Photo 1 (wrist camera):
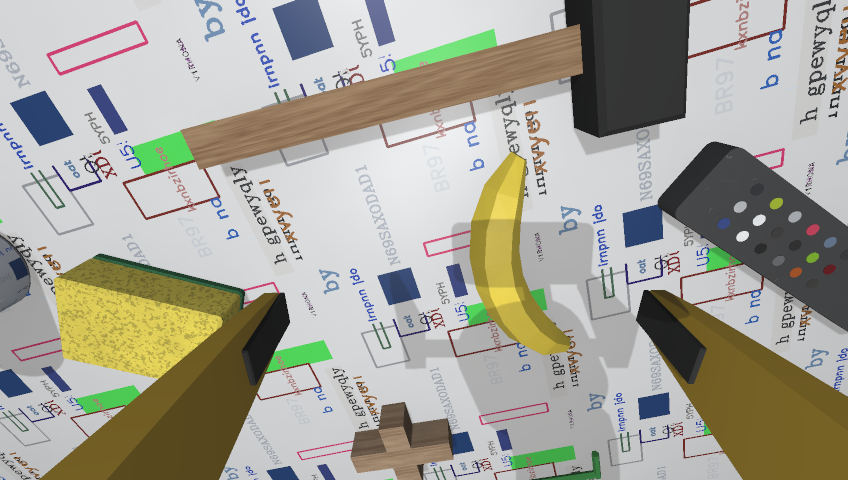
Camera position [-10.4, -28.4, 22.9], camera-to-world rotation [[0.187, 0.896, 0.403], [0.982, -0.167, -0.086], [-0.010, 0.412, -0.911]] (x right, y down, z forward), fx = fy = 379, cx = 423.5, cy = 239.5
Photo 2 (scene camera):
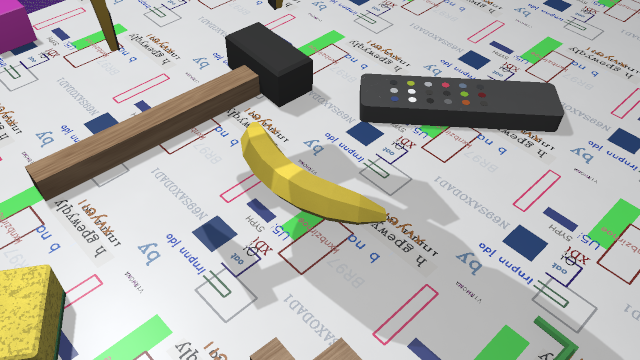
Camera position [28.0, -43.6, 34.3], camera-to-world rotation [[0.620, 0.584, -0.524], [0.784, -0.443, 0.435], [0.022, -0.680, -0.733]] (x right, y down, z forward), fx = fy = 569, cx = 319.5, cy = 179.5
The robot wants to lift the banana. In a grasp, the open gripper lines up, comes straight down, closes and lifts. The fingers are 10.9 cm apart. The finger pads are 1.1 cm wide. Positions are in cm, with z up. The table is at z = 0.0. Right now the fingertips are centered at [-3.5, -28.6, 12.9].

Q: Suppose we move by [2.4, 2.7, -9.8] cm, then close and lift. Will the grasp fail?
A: Yes
